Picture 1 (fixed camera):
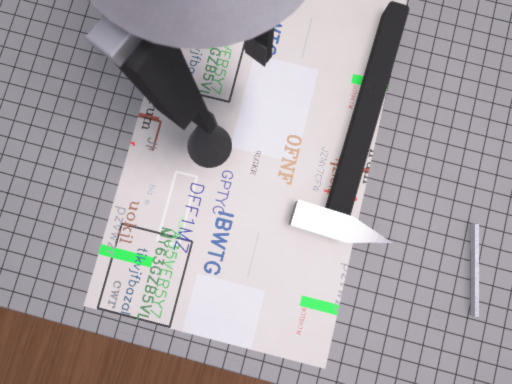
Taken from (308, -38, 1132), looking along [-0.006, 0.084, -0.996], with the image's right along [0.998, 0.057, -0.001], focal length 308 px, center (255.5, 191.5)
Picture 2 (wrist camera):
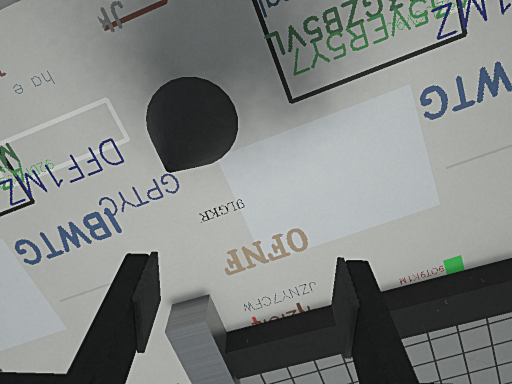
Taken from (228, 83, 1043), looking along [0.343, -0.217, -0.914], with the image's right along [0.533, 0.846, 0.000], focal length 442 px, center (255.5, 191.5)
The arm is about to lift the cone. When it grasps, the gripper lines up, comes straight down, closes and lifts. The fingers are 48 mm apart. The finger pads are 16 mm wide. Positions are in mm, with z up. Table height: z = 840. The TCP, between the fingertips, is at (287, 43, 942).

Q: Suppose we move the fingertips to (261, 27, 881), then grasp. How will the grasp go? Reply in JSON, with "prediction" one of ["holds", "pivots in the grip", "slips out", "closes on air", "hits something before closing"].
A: {"prediction": "holds"}

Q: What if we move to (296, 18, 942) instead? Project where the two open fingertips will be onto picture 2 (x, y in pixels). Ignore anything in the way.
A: (110, 335) and (273, 339)

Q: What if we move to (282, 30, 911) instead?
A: (139, 230) and (280, 234)

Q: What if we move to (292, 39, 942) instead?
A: (160, 293) and (330, 298)

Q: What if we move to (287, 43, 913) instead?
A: (177, 225) and (320, 230)

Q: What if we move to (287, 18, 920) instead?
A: (113, 270) and (258, 274)

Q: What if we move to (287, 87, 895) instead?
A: (287, 142) and (424, 146)
